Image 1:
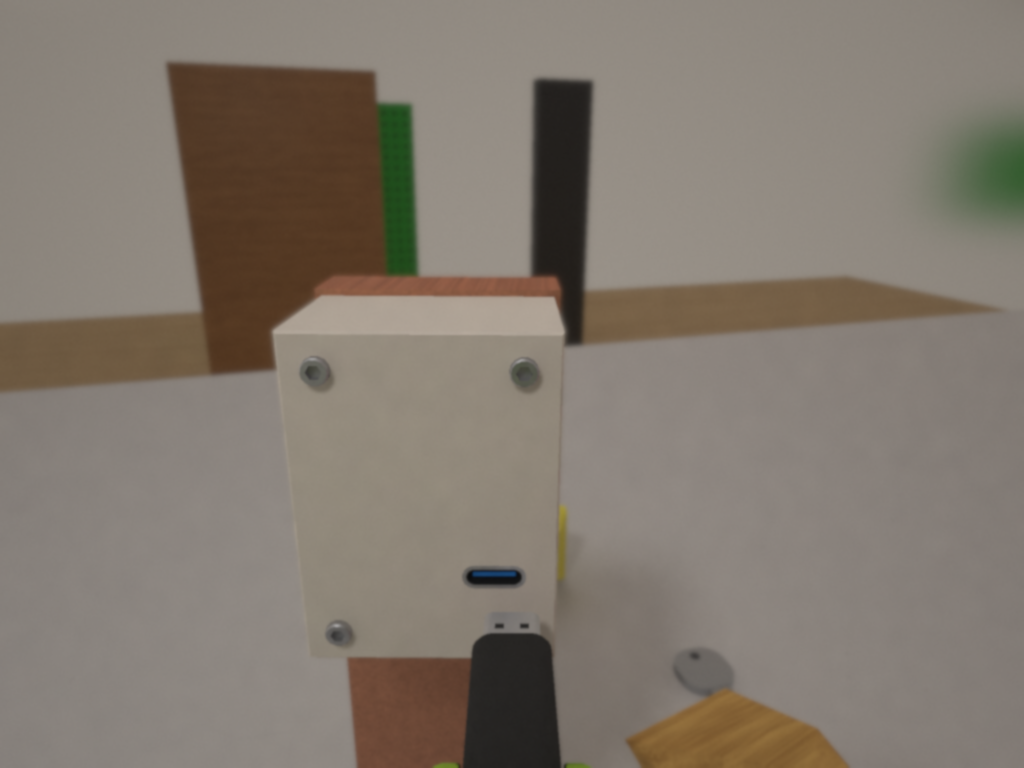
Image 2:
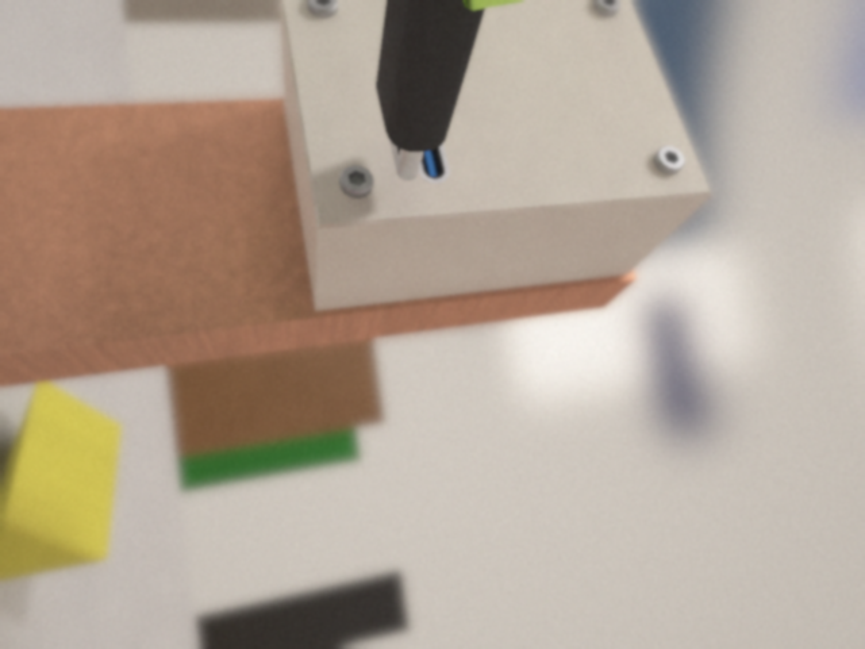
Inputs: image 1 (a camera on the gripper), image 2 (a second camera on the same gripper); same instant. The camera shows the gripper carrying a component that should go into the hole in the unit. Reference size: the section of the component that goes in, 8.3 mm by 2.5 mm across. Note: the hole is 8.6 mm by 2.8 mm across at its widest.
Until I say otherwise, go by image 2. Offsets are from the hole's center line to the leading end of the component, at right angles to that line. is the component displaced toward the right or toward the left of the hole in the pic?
toward the left
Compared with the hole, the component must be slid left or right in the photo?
Right
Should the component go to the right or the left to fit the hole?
It should go to the right.
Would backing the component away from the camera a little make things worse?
No
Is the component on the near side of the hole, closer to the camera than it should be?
Yes
